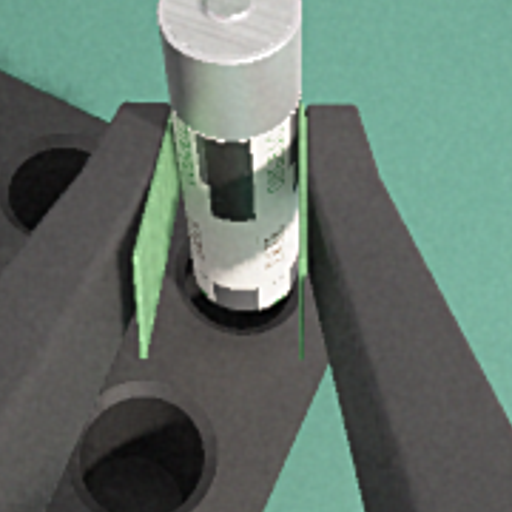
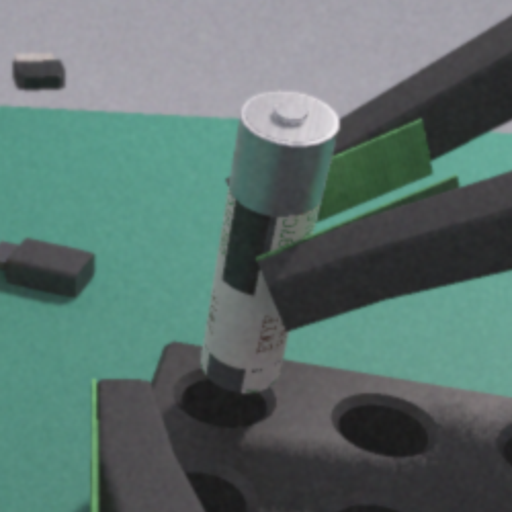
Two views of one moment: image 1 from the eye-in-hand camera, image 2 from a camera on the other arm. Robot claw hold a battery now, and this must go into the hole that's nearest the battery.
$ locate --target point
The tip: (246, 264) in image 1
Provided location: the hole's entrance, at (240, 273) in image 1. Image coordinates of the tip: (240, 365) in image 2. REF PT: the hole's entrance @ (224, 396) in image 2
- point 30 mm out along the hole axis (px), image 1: (269, 188)
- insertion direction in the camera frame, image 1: [-0.21, 0.58, 0.79]
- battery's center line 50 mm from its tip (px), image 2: (276, 183)
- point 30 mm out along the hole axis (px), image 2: (240, 283)
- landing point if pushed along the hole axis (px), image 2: (235, 395)
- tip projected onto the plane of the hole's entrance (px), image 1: (238, 286)

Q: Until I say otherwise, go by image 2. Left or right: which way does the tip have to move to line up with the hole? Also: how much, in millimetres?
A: left, 2.5 mm

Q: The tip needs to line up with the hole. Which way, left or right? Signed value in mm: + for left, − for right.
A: 2.5

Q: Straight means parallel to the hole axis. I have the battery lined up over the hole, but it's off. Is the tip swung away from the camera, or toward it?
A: Away from the camera.

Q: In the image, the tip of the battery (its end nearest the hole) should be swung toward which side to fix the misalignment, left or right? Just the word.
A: right

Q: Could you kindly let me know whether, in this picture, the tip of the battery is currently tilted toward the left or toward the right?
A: The tip is tilted toward the left.
